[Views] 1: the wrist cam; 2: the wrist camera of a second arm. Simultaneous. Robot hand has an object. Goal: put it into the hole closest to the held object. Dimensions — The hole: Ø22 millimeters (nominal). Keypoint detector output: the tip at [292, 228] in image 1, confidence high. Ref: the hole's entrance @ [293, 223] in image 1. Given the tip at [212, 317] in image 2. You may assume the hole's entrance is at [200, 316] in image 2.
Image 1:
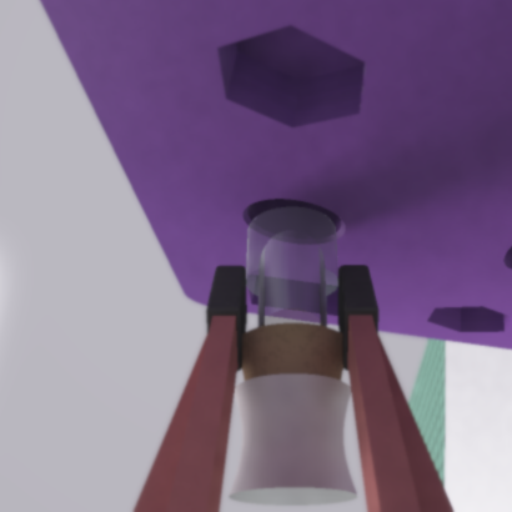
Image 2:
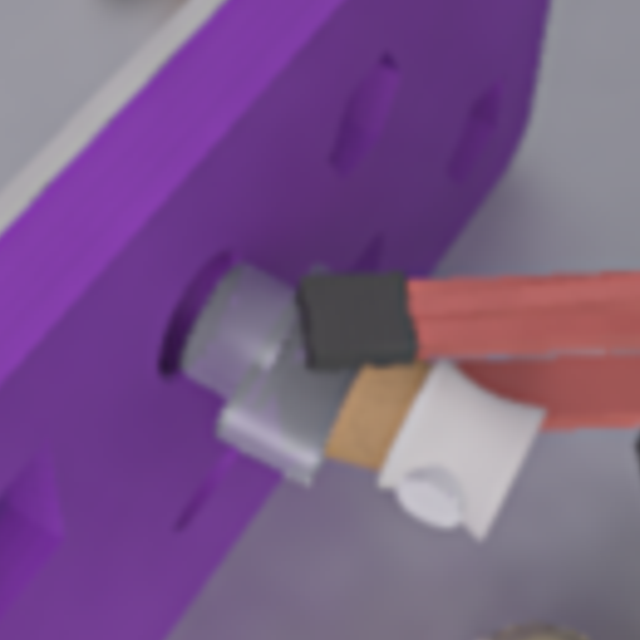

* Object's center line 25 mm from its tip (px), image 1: [292, 335]
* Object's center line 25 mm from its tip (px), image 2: [348, 388]
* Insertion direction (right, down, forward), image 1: [0.14, -0.85, 0.51]
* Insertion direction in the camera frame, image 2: [-0.85, -0.40, 0.34]
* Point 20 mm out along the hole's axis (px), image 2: [305, 371]
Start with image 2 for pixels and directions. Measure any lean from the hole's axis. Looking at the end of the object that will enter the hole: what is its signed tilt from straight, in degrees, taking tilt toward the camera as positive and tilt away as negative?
10°
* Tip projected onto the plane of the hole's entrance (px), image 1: [293, 221]
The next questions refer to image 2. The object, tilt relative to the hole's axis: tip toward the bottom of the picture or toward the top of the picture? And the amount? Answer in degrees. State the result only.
0 degrees
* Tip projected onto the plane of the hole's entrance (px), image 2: [203, 312]
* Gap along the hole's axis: 1.7 mm
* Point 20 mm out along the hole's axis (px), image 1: [280, 307]
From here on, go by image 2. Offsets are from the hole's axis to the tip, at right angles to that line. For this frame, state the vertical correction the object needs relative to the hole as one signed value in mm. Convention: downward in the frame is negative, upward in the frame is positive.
-0.7 mm
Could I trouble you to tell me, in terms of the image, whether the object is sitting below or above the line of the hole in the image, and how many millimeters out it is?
Above, 0.7 mm
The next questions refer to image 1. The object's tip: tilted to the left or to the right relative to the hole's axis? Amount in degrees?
8 degrees left
